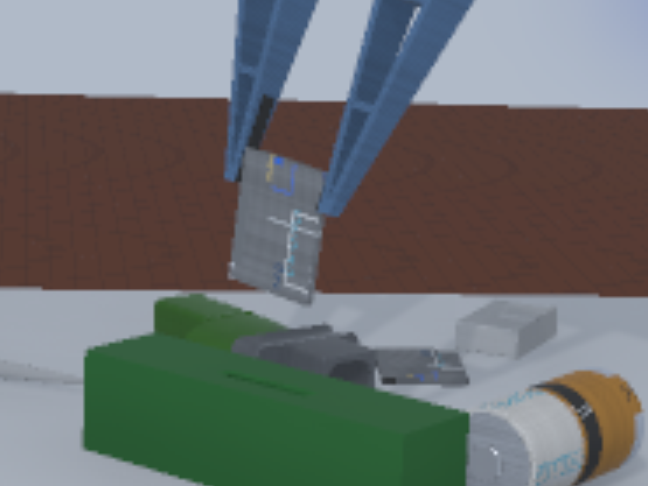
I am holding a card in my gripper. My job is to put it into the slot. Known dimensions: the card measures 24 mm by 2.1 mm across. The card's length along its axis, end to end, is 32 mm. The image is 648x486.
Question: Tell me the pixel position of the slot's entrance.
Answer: (266, 383)
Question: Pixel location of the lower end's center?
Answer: (269, 291)
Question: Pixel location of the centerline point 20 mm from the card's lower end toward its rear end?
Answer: (280, 209)
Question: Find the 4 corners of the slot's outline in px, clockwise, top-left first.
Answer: (220, 373), (231, 370), (314, 392), (304, 395)
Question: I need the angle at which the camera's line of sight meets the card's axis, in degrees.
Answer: 72°
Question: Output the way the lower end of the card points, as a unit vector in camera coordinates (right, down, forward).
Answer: [-0.14, 0.96, 0.26]
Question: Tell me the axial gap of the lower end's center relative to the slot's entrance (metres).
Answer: 0.022 m
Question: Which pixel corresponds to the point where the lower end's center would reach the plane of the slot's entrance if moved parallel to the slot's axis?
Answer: (266, 382)
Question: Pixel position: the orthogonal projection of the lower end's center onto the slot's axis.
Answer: (270, 291)
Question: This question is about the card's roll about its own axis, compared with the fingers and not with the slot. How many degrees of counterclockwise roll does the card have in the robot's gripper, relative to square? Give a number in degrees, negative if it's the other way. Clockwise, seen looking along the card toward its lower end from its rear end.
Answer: 0
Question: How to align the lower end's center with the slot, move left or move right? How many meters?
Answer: 0.000 m
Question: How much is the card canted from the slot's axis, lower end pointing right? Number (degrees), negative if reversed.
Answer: -5
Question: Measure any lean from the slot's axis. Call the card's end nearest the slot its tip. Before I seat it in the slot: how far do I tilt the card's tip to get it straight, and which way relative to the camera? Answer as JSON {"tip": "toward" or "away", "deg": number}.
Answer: {"tip": "toward", "deg": 4}
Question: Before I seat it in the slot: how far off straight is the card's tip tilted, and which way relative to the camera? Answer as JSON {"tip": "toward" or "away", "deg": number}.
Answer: {"tip": "away", "deg": 4}
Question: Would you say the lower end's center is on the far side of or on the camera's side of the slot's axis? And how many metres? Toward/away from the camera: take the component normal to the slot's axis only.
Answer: Unclear from this view: somewhere between 0.010 m to the camera's side and 0.004 m to the far side. I'd look again from closer, or from another side.
